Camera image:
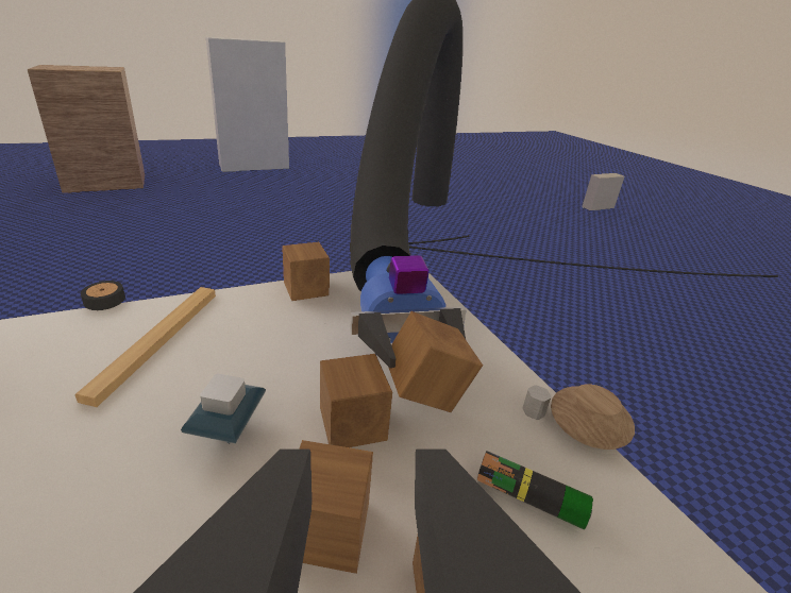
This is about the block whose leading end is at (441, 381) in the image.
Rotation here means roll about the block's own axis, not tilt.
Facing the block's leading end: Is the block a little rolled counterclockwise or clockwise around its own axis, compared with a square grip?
Clockwise

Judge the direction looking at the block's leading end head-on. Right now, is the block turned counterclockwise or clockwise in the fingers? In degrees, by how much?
25° clockwise

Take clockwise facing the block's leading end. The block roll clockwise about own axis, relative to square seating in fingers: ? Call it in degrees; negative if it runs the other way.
25
